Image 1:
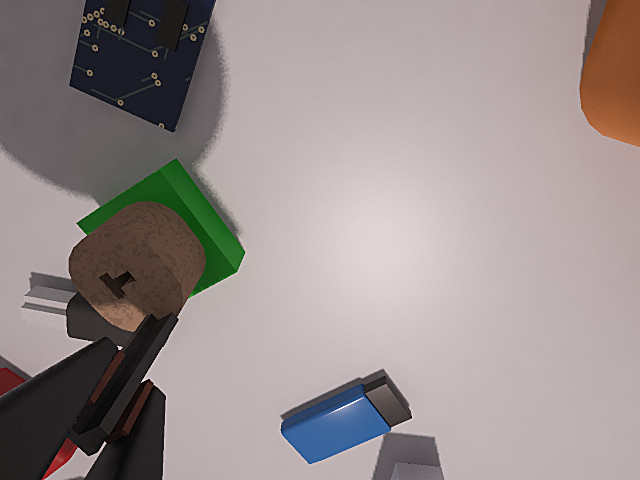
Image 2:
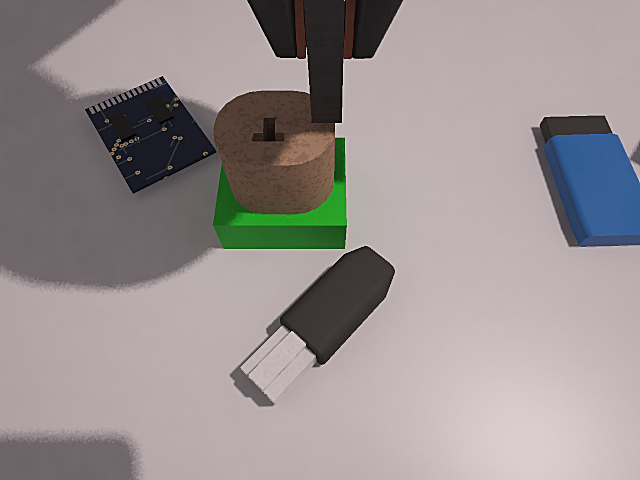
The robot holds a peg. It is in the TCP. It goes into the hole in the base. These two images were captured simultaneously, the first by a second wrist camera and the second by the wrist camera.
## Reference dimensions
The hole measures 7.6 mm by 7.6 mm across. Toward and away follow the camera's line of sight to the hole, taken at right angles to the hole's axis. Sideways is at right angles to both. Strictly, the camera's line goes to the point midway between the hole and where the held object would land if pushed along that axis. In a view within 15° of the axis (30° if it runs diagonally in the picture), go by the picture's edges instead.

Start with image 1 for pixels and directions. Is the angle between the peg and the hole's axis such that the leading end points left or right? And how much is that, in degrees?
1° right
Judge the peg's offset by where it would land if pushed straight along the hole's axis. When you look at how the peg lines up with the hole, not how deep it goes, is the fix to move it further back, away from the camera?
No
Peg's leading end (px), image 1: (164,321)
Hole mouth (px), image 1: (120,282)
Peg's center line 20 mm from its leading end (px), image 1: (129,375)
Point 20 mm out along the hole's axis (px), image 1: (77,329)
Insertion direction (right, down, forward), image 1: [0.02, -0.42, 0.91]
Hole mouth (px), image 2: (268,129)
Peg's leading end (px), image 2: (326,111)
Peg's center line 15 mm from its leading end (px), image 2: (325,60)
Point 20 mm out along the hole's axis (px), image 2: (256,59)
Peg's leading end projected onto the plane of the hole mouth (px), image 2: (326,117)
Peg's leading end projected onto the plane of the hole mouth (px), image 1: (167,317)
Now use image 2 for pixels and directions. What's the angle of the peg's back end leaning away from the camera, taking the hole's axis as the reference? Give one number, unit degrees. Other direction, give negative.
-1
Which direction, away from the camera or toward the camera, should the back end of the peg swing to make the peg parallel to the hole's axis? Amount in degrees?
1° away
